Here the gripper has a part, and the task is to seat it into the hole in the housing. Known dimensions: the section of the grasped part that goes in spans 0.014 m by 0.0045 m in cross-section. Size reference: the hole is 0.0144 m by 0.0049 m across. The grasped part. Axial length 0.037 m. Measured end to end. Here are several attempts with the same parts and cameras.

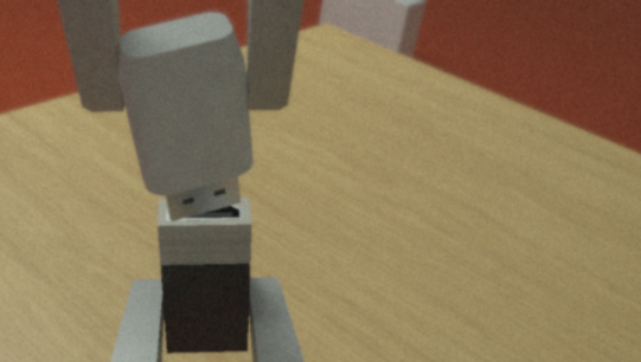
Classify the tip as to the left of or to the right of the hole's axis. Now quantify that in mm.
Left, 0.2 mm
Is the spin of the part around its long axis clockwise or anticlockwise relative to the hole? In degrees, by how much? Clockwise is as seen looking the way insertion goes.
Anticlockwise, 14°
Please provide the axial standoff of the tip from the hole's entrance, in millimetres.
4.9 mm

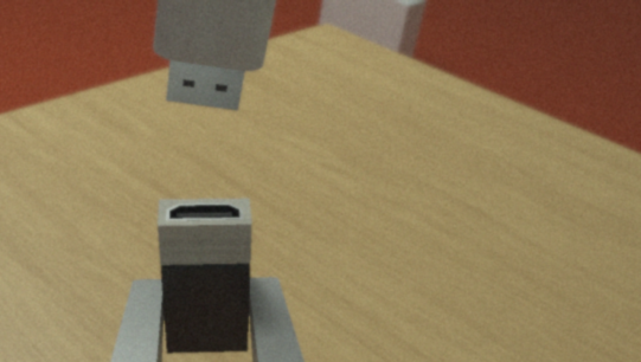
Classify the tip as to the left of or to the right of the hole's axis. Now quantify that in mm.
Left, 0.1 mm
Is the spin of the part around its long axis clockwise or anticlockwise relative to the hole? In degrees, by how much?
0°
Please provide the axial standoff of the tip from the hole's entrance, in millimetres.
20.7 mm

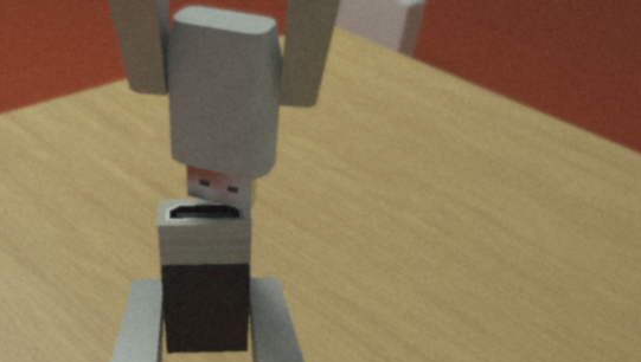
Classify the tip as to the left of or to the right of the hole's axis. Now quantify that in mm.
Right, 3.8 mm
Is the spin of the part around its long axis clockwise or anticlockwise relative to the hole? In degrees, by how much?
Clockwise, 24°
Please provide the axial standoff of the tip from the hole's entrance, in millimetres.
1.9 mm

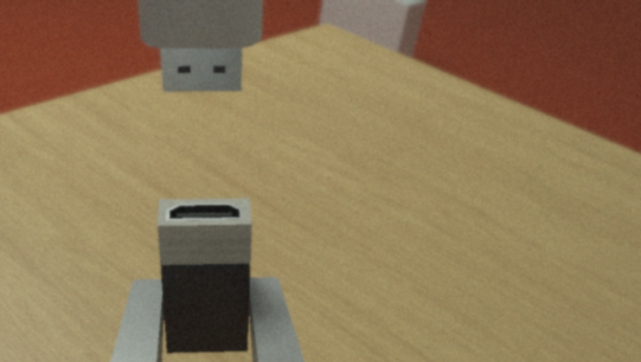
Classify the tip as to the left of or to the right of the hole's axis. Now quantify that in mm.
0.0 mm
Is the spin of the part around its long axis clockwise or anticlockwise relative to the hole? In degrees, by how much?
0°
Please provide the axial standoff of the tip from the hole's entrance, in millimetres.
27.1 mm

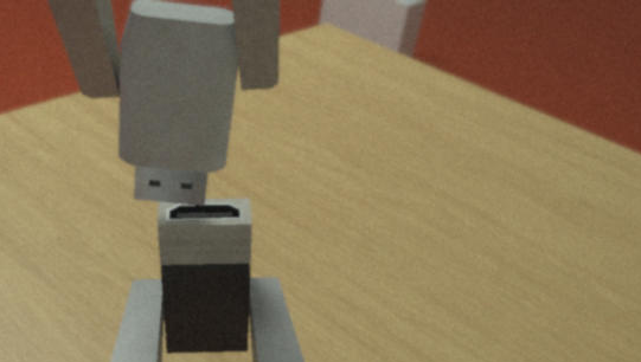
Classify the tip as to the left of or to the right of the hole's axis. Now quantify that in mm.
Left, 6.9 mm
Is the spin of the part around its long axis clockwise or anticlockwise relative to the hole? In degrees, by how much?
Clockwise, 1°
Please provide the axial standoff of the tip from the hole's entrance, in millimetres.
3.9 mm

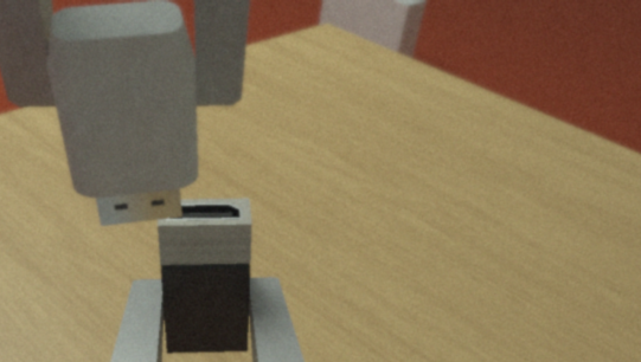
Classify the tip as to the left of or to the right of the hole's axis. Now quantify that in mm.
Left, 12.1 mm
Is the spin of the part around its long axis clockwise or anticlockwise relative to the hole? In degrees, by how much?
Anticlockwise, 8°
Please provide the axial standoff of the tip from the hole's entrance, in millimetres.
11.8 mm

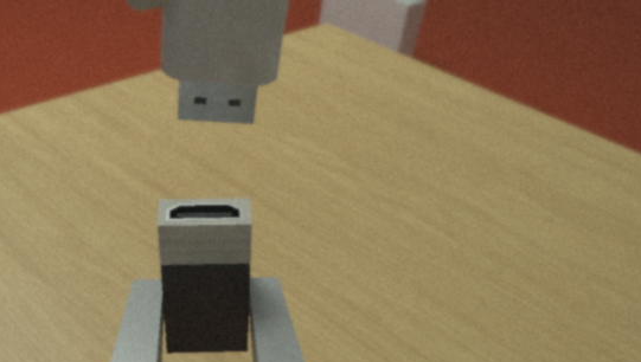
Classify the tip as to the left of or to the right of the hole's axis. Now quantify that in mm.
Right, 2.3 mm
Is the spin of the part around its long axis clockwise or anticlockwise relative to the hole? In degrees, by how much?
Anticlockwise, 1°
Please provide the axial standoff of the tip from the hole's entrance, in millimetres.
21.2 mm

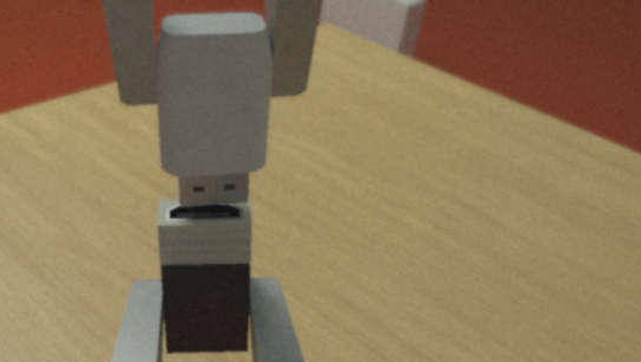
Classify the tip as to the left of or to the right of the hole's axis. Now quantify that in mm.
Right, 1.7 mm
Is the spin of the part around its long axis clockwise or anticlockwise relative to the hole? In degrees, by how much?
Anticlockwise, 6°
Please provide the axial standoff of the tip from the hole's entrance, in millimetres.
1.8 mm
